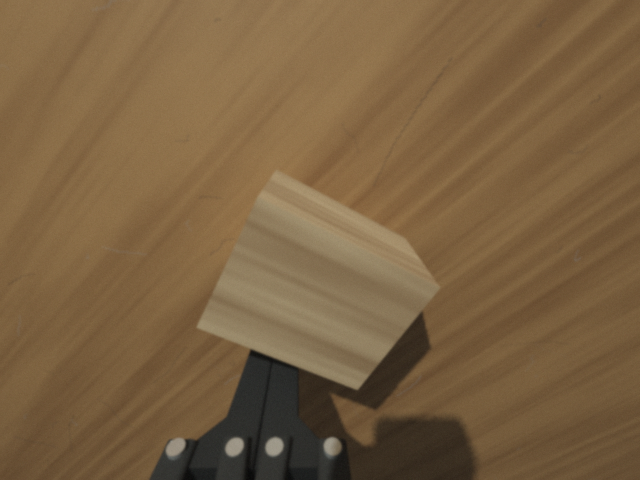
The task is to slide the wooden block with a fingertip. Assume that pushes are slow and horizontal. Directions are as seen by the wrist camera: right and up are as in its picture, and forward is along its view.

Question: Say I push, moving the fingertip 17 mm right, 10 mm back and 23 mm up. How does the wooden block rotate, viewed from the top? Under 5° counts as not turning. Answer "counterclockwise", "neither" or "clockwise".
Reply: counterclockwise

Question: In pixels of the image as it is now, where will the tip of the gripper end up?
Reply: [317, 308]

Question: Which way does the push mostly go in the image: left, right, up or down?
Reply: up

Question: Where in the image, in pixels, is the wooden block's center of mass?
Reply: [315, 275]

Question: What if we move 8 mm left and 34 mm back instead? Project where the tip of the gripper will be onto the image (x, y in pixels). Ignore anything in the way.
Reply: [231, 404]
